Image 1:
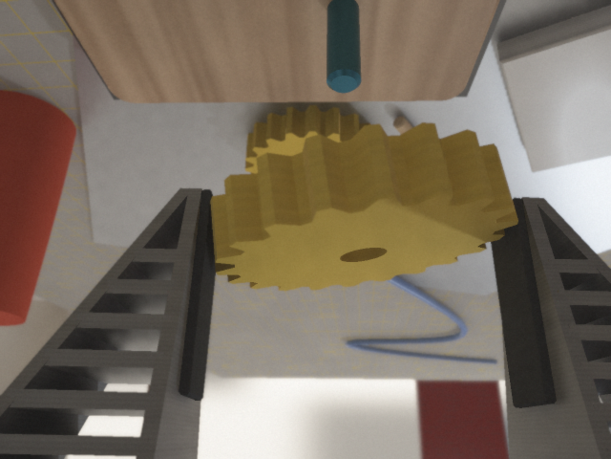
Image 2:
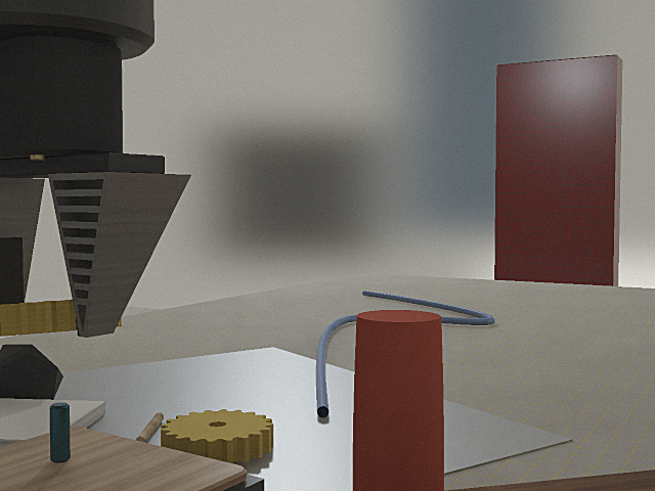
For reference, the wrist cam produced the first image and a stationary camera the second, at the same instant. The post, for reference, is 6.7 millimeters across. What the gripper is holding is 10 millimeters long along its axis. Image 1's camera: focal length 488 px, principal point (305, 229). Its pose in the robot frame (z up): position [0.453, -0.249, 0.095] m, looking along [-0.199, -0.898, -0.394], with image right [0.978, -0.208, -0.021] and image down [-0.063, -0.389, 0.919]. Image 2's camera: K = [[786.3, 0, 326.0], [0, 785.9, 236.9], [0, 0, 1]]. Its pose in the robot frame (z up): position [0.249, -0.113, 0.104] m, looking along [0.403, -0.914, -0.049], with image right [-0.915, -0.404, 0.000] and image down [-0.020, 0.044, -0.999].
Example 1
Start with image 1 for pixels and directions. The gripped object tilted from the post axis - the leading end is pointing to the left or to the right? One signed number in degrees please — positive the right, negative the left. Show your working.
Leading end at (353, 199)
10 mm back along its center line: (363, 256)
If it were straight, that would be at (354, 255)
The difference has a component of 9.2 px to the right
At about 6.32 px/mm, that's 9.2 / 6.32 = 1.5 mm
Its back end leans asin(1.5 / 10) = 9° that way, so its leading end points to the left
Answer: -9
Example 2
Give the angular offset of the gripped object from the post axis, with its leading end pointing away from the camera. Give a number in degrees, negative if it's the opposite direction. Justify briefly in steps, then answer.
Leading end at (353, 199)
10 mm back along its center line: (363, 256)
If it were straight, that would be at (354, 255)
The difference has a component of 1.9 px further from the camera
At about 2.16 px/mm, that's 1.9 / 2.16 = 0.9 mm
Its back end leans asin(0.9 / 10) = 5° that way, so its leading end points nearer to the camera
Answer: -5
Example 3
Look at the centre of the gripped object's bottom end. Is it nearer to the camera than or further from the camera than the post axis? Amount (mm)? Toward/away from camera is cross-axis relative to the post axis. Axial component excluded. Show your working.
Image 1: leading end at (353, 199), post at (343, 84)
Image 2: leading end at (51, 332), post at (59, 404)
Let g be the gap along the axis, d the offset away from image 1's camera, and s the offset to the right in image 1
s ≈ 1.4 mm
In image 1 it looks 18.3 mm out along the axis: 0.77 g + 0.64 d - 0.01 s = 18.3
In image 2 it looks -2.3 mm across the axis (right is positive): 0.76 d - 0.65 s = -2.3
Solving: g = 25.3 mm, d = -1.8 mm
Answer: nearer, 1.8 mm
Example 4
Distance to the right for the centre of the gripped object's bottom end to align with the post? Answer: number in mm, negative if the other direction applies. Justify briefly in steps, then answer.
Leading end at (353, 199), post at (343, 84)
Gap along the axis ≈ 25.4 mm
Pushed straight on, it lands at (351, 77)
Its miss has a component of 7.2 px to the right
Scale that way ≈ 5.32 px/mm
Offset = 7.2 / 5.32 = 1.4 mm
Answer: -1.4
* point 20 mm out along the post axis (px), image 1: (345, 176)
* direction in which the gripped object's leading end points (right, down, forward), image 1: [-0.13, -0.94, 0.32]
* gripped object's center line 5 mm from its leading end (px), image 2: (50, 317)
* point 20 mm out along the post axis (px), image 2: (58, 347)
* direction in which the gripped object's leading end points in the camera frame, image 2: [0.08, 0.99, -0.10]
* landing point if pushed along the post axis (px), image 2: (52, 404)
